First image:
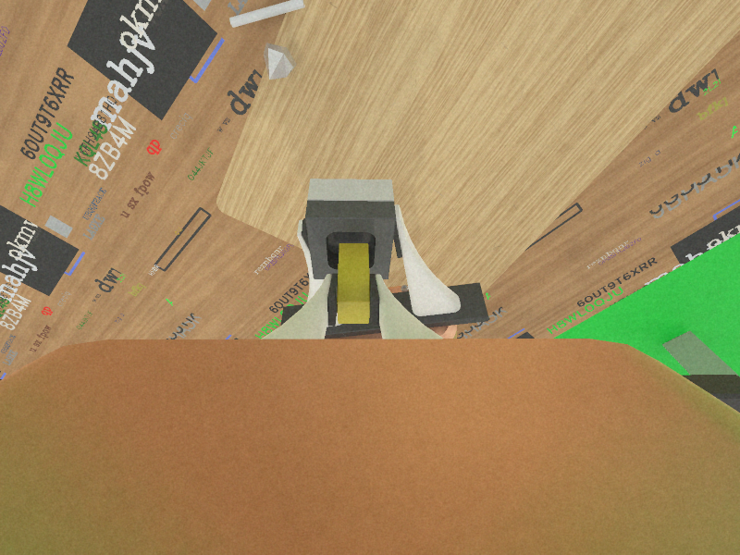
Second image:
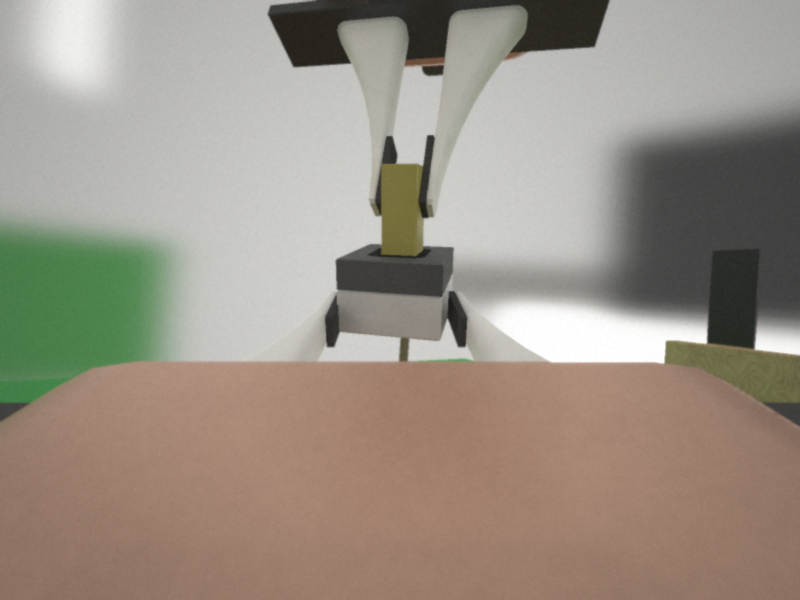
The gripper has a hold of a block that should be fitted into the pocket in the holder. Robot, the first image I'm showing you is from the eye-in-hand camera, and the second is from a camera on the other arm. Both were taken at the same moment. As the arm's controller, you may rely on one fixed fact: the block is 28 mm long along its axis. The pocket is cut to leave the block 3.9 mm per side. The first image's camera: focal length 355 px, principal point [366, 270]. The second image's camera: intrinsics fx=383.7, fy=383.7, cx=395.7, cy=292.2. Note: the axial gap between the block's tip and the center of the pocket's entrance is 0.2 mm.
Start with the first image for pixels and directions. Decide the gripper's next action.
It's lined up and straight, so slide it straight in.
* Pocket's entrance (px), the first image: [350, 252]
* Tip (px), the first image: [353, 255]
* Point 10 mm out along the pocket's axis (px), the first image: [350, 271]
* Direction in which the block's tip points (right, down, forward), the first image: [-0.02, -0.77, 0.64]
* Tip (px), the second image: [403, 252]
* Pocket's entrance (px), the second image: [400, 252]
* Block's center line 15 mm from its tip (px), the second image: [403, 206]
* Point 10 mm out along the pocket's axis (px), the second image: [401, 222]
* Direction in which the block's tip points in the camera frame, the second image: [-0.01, 0.97, 0.25]
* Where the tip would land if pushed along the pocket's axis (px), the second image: [403, 253]
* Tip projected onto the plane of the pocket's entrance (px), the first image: [353, 255]
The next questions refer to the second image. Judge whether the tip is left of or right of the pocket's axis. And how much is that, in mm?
1 mm right
